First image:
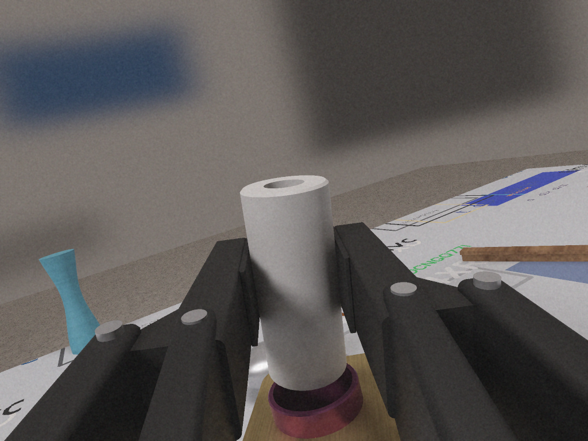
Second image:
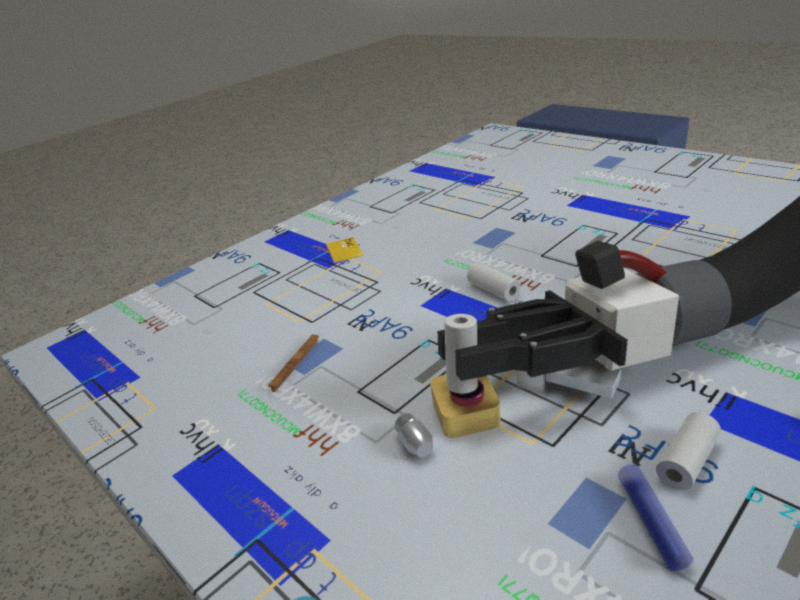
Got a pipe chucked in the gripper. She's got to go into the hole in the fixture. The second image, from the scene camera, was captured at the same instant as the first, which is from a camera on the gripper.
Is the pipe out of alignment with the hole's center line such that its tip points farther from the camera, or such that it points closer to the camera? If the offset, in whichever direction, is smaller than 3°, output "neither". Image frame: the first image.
farther

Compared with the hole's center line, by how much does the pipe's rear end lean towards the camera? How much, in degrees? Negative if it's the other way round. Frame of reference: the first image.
+7

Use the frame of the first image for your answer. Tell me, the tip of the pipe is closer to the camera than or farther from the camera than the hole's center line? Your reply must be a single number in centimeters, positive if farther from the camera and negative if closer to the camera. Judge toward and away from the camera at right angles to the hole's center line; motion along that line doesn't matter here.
+0.38

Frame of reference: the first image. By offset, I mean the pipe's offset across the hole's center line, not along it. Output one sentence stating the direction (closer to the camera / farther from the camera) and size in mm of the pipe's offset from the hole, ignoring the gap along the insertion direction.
The pipe is 3.8 mm farther from the camera.

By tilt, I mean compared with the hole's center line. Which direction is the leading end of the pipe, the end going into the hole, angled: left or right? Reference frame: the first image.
left

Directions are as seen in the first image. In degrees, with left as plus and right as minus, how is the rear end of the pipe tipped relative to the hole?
-6°
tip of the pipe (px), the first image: (307, 363)
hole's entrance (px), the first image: (312, 383)
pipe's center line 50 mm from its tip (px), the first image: (287, 207)
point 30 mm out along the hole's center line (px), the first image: (288, 291)
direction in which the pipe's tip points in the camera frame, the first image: [0.12, 0.96, 0.27]
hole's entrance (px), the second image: (466, 387)
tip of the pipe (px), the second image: (462, 385)
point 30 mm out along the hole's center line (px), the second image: (464, 358)
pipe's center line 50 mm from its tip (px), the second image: (460, 328)
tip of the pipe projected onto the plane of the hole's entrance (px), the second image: (462, 389)
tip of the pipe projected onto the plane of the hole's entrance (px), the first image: (310, 377)
